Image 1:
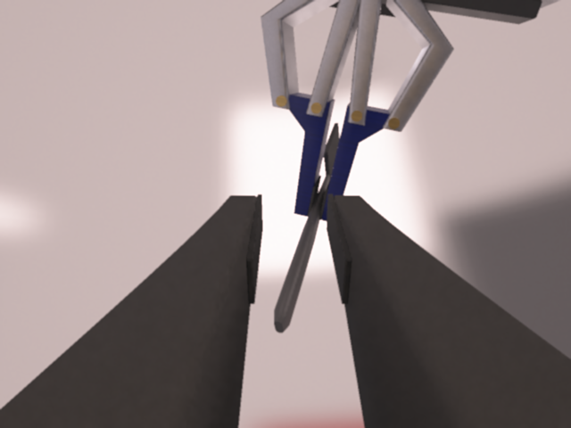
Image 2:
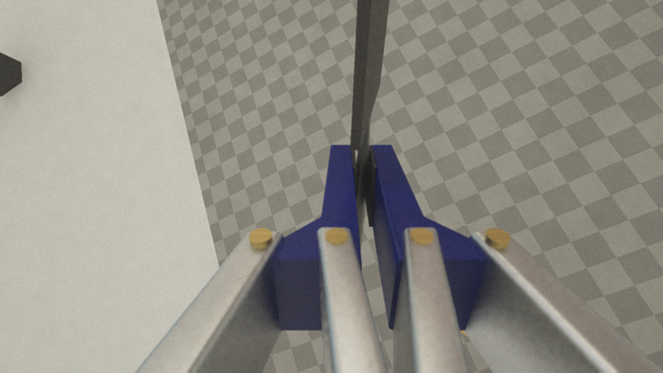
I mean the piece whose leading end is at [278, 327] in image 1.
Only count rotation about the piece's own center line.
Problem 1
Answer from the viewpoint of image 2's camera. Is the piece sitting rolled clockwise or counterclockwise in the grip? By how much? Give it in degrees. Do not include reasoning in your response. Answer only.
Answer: Clockwise, 15°

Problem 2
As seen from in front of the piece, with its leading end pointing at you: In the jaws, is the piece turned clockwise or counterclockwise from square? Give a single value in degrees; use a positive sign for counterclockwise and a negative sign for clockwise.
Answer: 15

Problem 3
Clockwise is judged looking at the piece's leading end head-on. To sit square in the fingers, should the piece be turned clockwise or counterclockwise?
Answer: Clockwise

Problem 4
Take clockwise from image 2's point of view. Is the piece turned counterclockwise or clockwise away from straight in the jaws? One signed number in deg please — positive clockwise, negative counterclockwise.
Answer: 15
